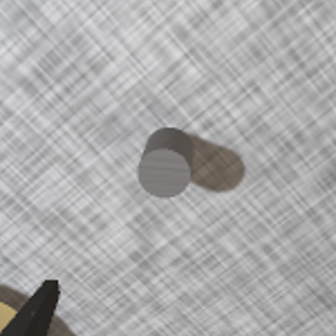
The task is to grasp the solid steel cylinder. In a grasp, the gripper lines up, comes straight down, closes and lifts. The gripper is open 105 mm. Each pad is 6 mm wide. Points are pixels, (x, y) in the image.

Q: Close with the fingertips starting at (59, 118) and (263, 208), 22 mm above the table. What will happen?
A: It's held firmly, and lifts cleanly.
